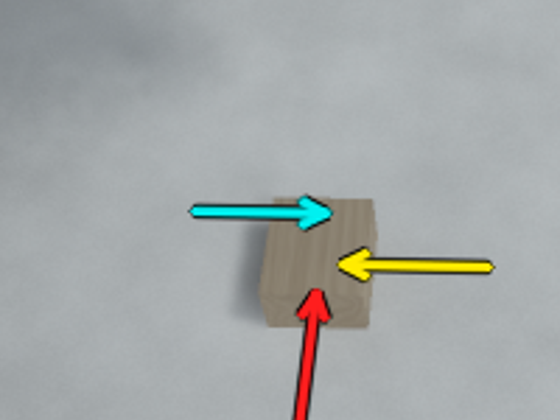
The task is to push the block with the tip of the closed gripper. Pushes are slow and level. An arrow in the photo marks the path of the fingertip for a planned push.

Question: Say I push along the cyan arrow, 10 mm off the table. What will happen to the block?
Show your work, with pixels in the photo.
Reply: The push goes from (195, 211) to (325, 213).
In the photo, it goes mostly right.
The center of mass is at (320, 262). Projected to the push's height, it's at (319, 257).
The push's line passes above the center of mass.
Pushing right, above the center of mass, turns it clockwise.
Answer: It slides, and turns clockwise by about 45° (seen from above).
